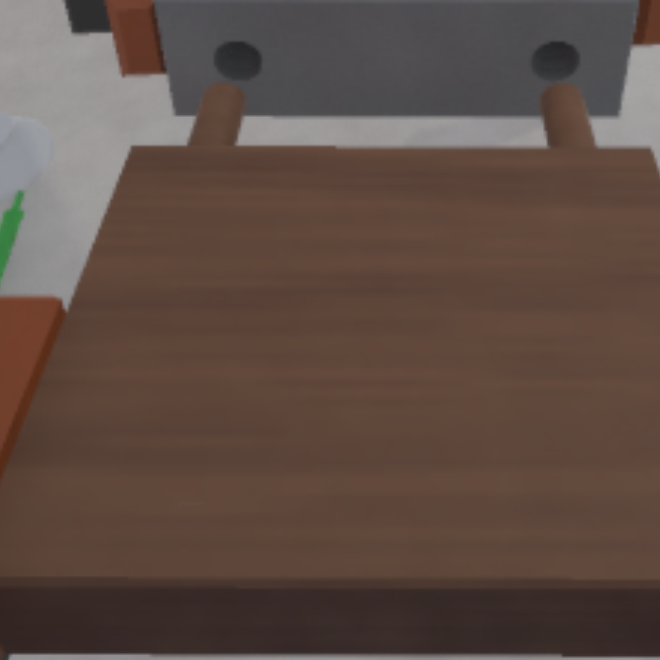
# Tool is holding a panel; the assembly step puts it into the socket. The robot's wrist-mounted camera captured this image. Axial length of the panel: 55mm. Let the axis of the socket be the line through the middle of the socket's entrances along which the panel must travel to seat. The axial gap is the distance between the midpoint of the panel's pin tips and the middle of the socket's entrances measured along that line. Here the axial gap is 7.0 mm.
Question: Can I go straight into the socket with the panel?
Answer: Yes. It's lined up and straight, so slide it straight in.

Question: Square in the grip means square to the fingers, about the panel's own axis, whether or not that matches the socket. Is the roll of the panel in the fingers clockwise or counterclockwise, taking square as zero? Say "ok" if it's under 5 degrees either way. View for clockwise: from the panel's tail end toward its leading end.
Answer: ok

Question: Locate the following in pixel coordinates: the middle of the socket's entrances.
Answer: (396, 61)

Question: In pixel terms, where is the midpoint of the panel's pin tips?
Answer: (392, 97)

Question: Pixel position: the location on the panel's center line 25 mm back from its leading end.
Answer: (389, 262)

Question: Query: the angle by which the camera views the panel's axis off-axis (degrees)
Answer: 39

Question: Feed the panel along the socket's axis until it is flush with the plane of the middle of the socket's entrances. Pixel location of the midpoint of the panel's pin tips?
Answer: (393, 61)

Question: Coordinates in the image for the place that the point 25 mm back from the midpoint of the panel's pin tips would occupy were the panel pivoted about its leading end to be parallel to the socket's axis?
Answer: (389, 262)

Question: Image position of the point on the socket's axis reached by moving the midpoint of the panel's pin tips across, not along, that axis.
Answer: (396, 96)
